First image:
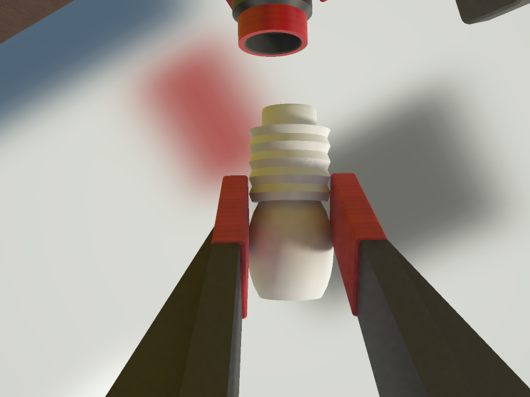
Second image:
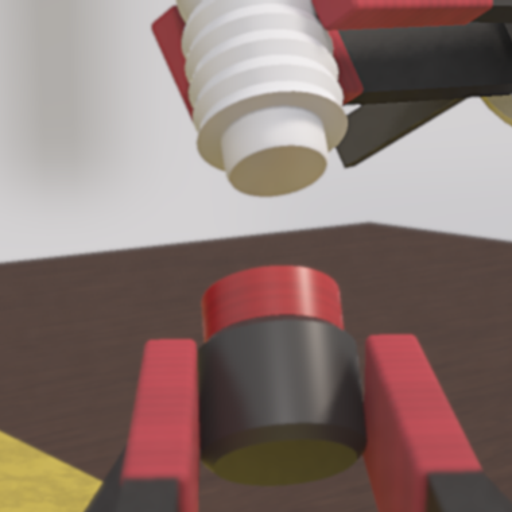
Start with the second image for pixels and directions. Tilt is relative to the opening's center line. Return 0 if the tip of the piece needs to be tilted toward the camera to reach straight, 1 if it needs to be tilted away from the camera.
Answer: 0
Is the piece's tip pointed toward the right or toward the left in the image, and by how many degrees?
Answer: Toward the right, 4°
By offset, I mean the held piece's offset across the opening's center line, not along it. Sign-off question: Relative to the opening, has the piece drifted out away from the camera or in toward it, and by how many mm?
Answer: In toward the camera, 3 mm
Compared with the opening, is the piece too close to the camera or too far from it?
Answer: Too close
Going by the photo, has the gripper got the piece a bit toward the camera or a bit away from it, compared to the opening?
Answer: A bit toward the camera, 3 mm.
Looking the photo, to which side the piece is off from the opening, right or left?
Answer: Right
